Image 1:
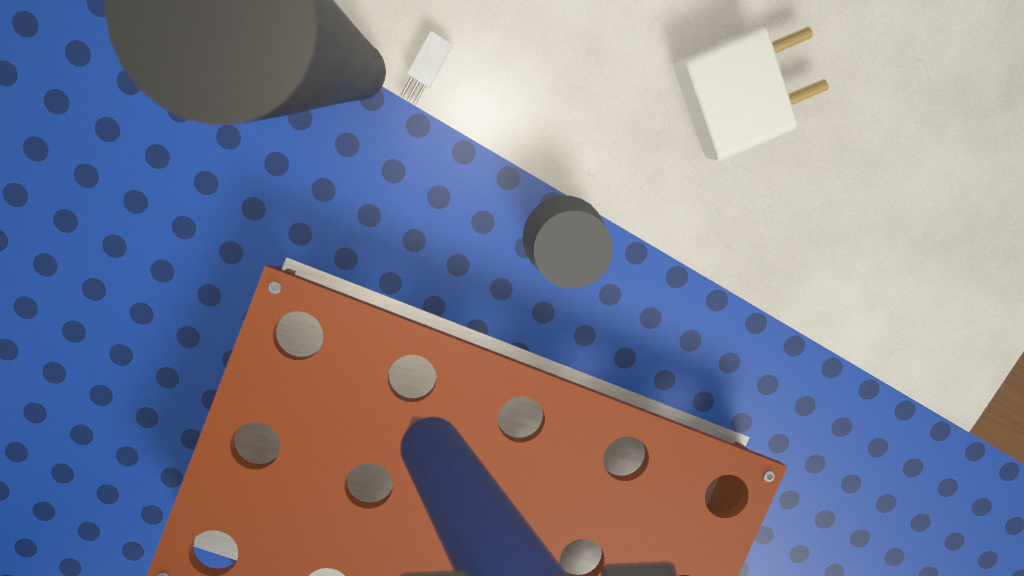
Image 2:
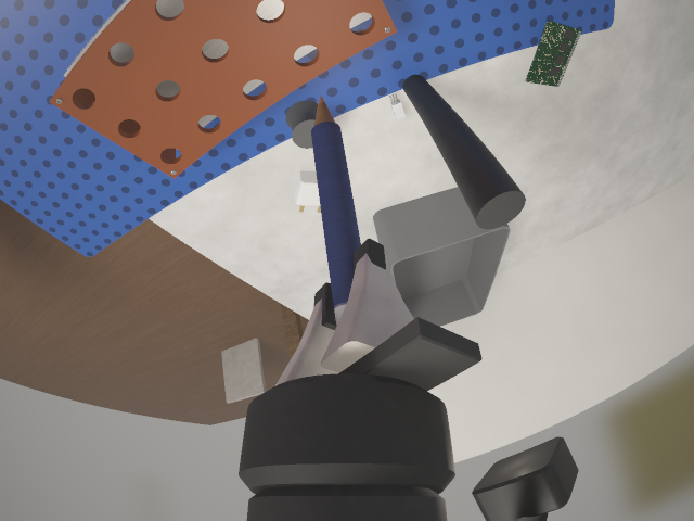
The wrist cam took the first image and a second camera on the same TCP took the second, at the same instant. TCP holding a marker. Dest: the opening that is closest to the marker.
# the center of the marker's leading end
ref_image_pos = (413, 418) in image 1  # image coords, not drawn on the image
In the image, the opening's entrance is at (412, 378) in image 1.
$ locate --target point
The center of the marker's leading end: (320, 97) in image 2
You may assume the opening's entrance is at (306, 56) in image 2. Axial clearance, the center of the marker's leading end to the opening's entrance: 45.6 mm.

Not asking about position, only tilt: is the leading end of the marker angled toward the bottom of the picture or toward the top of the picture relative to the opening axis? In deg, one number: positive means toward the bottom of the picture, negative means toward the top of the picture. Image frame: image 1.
0
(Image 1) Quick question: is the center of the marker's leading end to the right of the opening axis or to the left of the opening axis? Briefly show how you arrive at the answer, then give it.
Leading end at (413, 418), opening at (412, 378)
Gap along the axis ≈ 45.6 mm
Pushed straight in, it lands at (419, 378)
Its miss has a component of 6.9 px right
Scale that way ≈ 2.96 px/mm
Offset = 6.9 / 2.96 = 2.3 mm
Answer: right
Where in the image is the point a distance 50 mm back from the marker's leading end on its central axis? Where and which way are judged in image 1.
(453, 483)
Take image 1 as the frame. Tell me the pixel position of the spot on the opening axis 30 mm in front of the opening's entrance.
(407, 403)
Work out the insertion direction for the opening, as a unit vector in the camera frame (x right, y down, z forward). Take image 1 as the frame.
[-0.09, -0.12, 0.99]
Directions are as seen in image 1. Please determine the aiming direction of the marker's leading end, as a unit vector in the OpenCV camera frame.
[-0.30, -0.11, 0.95]
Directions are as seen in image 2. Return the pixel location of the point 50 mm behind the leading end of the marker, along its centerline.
(332, 172)
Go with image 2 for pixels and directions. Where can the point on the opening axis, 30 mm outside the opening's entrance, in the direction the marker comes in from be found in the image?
(317, 79)
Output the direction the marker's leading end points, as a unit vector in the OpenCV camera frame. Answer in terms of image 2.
[-0.14, -0.94, 0.30]
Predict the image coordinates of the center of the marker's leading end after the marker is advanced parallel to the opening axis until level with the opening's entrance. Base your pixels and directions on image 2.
(304, 58)
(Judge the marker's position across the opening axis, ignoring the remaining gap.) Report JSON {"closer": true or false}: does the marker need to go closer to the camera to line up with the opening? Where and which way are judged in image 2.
{"closer": true}
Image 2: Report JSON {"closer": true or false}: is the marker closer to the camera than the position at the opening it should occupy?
{"closer": false}
